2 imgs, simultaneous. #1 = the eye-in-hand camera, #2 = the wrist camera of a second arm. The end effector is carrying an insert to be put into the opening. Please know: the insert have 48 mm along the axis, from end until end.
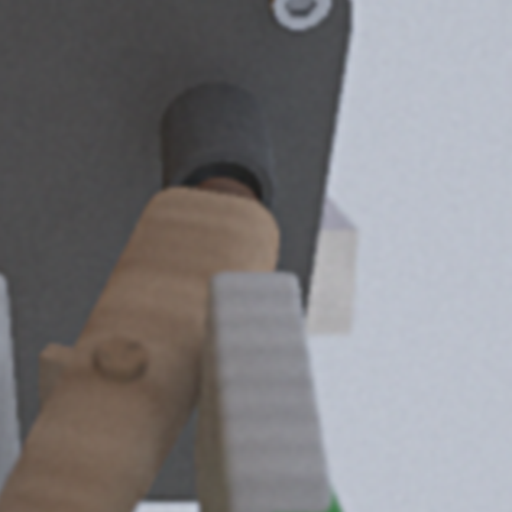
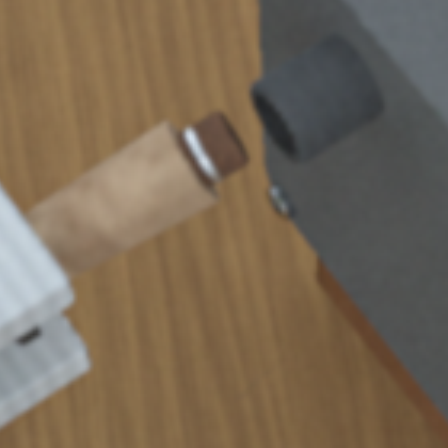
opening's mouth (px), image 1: (220, 196)
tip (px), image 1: (224, 212)
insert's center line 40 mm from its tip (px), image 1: (78, 481)
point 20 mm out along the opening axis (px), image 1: (236, 343)
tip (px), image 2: (234, 136)
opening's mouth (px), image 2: (275, 125)
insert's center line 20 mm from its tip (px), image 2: (82, 226)
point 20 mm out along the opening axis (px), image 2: (124, 219)
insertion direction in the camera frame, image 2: [0.81, -0.53, 0.25]
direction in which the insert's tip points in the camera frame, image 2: [0.86, -0.50, -0.10]
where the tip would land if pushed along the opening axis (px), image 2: (267, 115)
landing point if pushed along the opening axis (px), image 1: (220, 183)

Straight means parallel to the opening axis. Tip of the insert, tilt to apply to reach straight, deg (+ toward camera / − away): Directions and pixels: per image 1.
13°

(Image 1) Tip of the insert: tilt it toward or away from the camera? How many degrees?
Toward, 13°

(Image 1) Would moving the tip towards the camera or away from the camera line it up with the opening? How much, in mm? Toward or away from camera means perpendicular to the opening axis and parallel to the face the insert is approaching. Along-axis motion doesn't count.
away, 1 mm

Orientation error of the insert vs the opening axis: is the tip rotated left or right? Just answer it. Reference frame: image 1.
right

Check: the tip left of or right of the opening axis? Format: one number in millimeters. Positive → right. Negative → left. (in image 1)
0
